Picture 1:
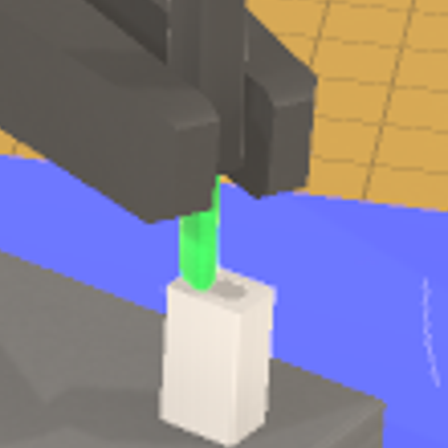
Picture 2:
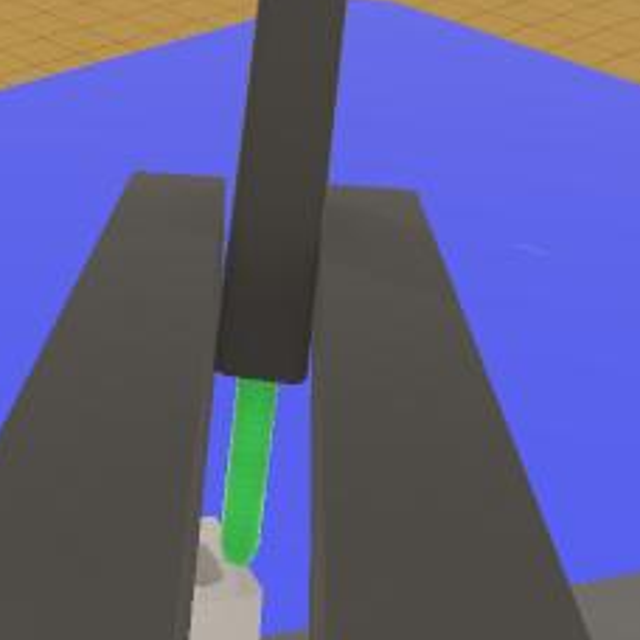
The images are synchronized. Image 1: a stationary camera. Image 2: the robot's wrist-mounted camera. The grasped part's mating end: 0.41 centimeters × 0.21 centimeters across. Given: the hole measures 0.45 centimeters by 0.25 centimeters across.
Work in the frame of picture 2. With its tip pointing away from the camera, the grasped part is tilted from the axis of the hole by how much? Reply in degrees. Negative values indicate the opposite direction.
-1
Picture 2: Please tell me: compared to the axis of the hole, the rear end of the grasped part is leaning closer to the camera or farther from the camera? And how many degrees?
farther, 1 degree
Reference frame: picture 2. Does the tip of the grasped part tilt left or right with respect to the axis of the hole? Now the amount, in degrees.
left, 2 degrees
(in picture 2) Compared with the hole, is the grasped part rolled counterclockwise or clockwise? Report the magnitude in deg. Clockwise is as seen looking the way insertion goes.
clockwise, 24 degrees
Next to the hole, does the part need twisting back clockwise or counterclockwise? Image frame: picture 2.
counterclockwise
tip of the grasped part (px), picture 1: (197, 281)
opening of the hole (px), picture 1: (221, 287)
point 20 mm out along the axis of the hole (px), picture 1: (235, 72)
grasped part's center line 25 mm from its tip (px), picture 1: (207, 15)
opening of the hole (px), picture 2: (193, 560)
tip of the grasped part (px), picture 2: (238, 549)
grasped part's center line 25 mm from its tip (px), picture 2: (287, 122)
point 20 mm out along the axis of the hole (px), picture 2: (215, 227)
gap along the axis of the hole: 1.1 mm
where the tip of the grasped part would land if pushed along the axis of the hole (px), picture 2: (236, 566)
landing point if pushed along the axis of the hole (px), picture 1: (196, 293)
